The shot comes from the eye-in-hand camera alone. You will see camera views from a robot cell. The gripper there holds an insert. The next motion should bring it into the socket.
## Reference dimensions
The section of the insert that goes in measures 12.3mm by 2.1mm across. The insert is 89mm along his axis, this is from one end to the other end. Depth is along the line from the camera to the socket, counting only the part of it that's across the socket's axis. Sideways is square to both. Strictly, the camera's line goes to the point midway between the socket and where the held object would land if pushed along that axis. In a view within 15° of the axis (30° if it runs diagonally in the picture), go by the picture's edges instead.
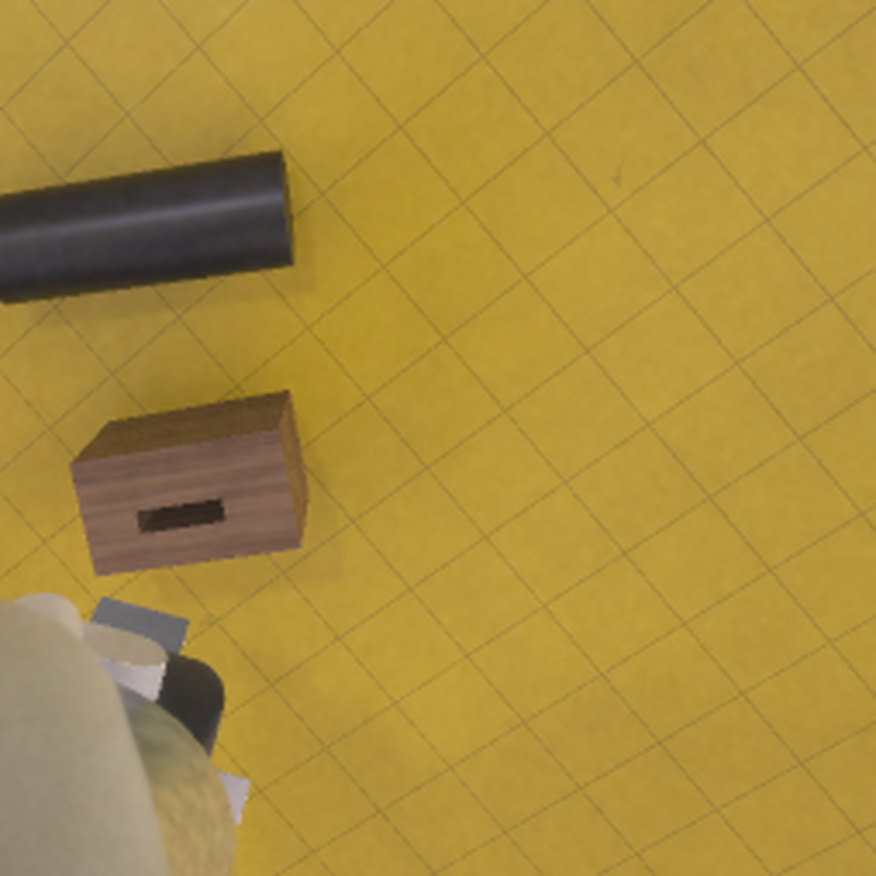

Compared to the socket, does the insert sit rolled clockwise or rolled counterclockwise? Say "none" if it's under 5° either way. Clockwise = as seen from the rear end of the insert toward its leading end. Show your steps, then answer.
Across its leading end, its midline runs from (103, 603) to (186, 625)
Matched to the socket, that would run from (103, 620) to (186, 608)
So it's rolled about 24° clockwise
So: clockwise
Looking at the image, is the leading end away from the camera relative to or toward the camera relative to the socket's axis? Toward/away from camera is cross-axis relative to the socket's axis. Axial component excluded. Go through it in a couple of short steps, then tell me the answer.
Leading end at (144, 614), socket at (180, 516)
Gap along the axis ≈ 28.9 mm
Pushed straight in, it lands at (175, 546)
Its miss has a component of 28.9 px away from the camera
Scale that way ≈ 5.92 px/mm
Offset = 28.9 / 5.92 = 4.9 mm
So: away
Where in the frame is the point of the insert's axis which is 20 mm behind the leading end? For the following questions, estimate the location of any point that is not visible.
(119, 676)
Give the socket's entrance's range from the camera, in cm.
18.6 cm
